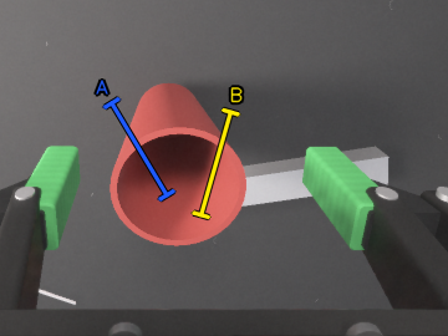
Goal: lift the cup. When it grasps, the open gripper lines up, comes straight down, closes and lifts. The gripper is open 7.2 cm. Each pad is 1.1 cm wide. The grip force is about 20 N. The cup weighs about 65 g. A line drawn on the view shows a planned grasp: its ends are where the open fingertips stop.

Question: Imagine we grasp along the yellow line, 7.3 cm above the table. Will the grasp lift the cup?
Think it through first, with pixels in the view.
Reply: Open fingertips: (201, 215) and (230, 112)
Way in: clear.
The fingers overlap it by 3.1 cm from their tips.
They meet a corner or a slope.
That's too steep for friction to hold.
Answer: No.
